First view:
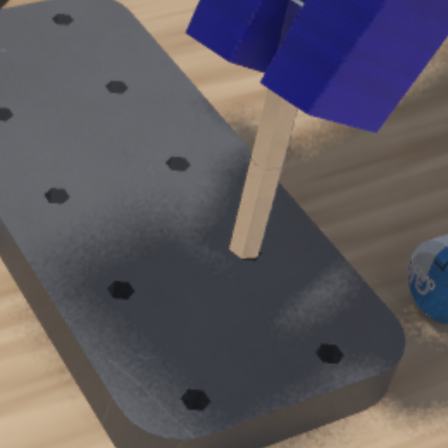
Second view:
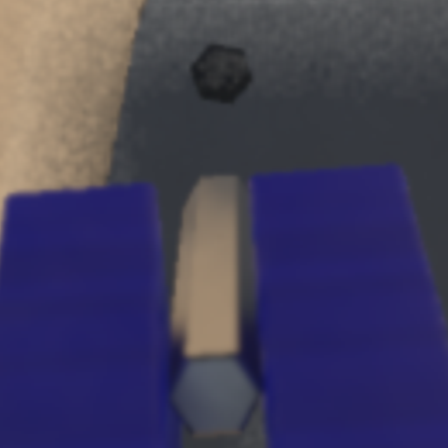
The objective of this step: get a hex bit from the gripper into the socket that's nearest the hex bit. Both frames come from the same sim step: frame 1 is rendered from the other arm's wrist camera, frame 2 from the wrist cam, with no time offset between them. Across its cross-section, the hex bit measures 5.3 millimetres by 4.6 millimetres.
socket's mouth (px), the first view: (195, 399)
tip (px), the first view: (245, 248)
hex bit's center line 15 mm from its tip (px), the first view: (263, 175)
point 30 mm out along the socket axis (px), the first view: (222, 283)
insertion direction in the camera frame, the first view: [-0.06, 0.62, 0.78]
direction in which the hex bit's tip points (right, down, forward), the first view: [-0.07, 0.60, 0.80]
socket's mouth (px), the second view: (221, 73)
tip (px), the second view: (220, 206)
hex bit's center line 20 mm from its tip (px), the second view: (217, 277)
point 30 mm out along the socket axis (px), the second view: (227, 147)
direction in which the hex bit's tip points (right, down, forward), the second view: [0.05, -0.27, 0.96]
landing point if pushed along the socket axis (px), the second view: (214, 106)
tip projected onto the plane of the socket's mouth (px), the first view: (209, 395)
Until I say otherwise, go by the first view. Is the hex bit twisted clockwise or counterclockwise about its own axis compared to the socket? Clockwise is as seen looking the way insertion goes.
counterclockwise
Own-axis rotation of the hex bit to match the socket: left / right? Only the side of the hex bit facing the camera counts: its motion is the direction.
left
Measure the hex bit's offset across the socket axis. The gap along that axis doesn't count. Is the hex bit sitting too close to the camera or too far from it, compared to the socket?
Too far
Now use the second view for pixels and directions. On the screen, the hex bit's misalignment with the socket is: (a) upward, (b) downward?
(b) downward
